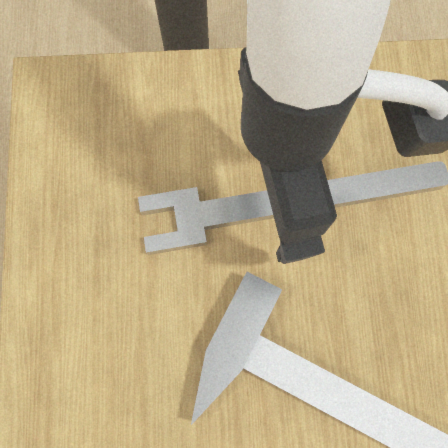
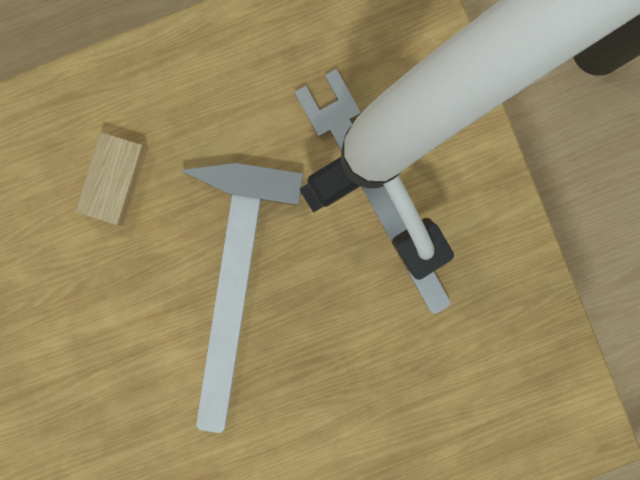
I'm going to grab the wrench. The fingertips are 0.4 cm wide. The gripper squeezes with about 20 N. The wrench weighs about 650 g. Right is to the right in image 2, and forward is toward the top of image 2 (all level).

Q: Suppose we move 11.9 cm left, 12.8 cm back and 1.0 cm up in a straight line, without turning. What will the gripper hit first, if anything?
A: Nothing
